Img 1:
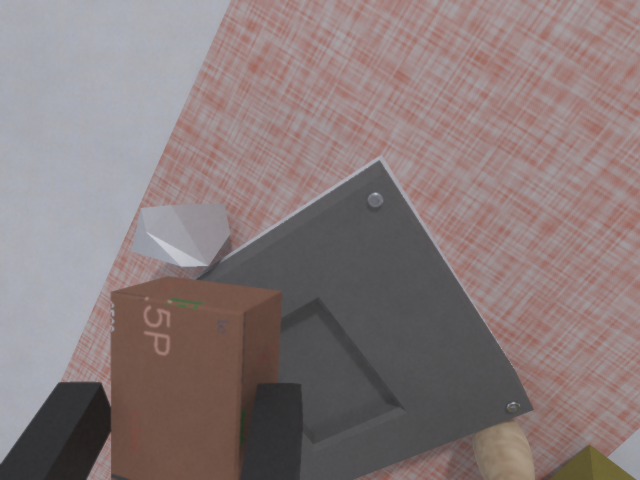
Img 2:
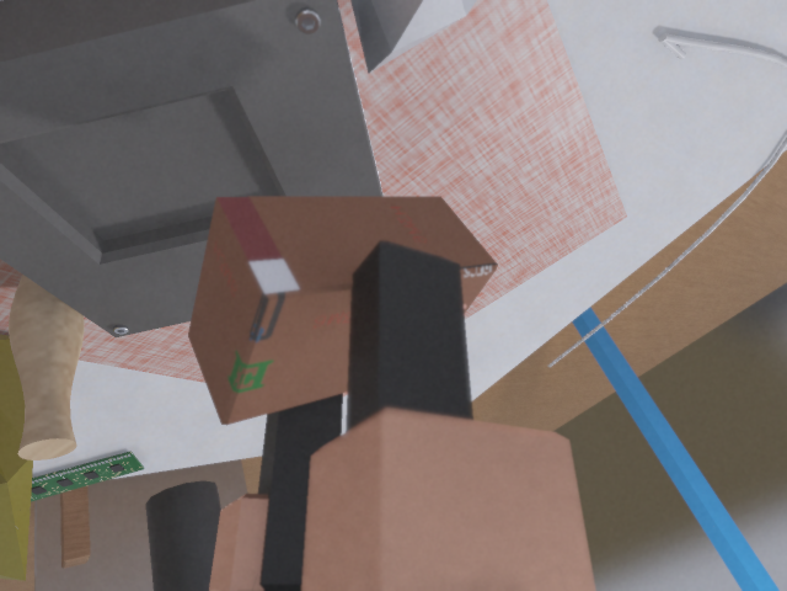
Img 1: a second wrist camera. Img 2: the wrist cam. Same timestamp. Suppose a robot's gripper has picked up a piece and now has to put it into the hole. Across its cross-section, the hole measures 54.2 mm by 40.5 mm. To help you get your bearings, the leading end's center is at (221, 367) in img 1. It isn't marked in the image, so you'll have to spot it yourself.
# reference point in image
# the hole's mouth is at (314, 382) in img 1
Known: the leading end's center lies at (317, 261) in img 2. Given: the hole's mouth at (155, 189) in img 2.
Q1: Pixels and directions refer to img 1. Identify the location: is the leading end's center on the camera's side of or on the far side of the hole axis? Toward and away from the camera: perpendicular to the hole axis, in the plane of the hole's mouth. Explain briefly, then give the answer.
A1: Img 1: leading end at (221, 367), hole at (314, 382)
Img 2: leading end at (317, 261), hole at (155, 189)
Let g be the gap along the axis, d the offset away from img 1's camera, and s the offset to the right in img 1
s ≈ -30.0 mm
In img 1 it looks 0.9 mm out along the axis: 0.67 g + 0.74 d + 0.1 s = 0.9
In img 2 it looks 9.3 mm out along the axis: 0.74 g - 0.21 d + 0.64 s = 9.3
Solving: g = 31.8 mm, d = -23.5 mm
Answer: camera's side

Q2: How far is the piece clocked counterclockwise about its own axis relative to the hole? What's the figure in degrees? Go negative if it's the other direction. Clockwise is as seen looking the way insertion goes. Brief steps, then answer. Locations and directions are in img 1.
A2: Across its leading end, its midline runs from (218, 446) to (223, 285)
Matched to the hole, that would run from (262, 443) to (181, 294)
So it's rolled about 35° clockwise
Answer: -35

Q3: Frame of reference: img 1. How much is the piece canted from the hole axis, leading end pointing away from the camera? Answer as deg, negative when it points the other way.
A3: 13

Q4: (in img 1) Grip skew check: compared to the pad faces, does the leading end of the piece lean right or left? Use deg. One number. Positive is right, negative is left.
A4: 16
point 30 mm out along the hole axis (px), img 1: (303, 449)
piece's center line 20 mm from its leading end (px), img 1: (176, 400)
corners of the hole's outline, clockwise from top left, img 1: (228, 353), (317, 303), (400, 410), (312, 448)
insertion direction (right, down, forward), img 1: [0.11, -0.38, 0.92]
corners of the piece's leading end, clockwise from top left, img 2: (218, 197), (435, 196), (378, 300), (190, 330)
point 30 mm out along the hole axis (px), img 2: (145, 293)
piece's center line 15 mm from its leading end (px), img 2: (349, 314)
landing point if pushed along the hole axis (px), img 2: (305, 153)
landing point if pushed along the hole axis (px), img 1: (251, 307)
